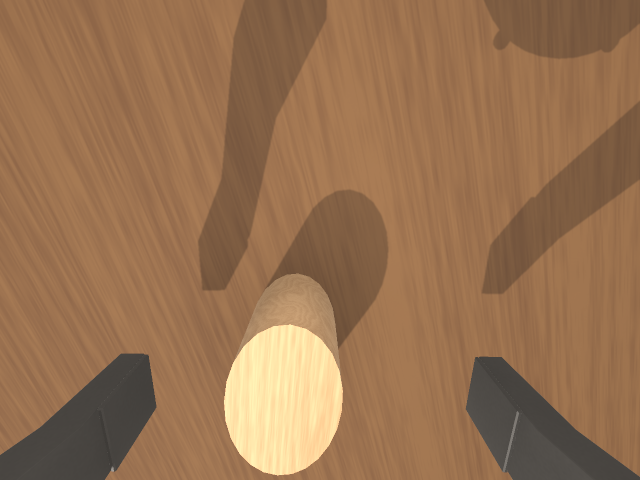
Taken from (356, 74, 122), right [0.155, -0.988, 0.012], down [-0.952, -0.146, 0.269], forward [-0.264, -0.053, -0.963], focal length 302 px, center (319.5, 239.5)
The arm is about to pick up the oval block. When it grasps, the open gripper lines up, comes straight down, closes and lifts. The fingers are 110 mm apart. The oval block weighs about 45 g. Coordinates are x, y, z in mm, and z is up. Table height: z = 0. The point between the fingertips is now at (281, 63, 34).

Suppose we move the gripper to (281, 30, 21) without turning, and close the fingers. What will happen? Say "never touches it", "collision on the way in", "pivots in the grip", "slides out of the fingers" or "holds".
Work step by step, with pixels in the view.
Open fingertips: (256, 367) and (533, 369)
Their height above the table: 21 mm
Way in: a finger hits the oval block at (242, 380).
Answer: collision on the way in
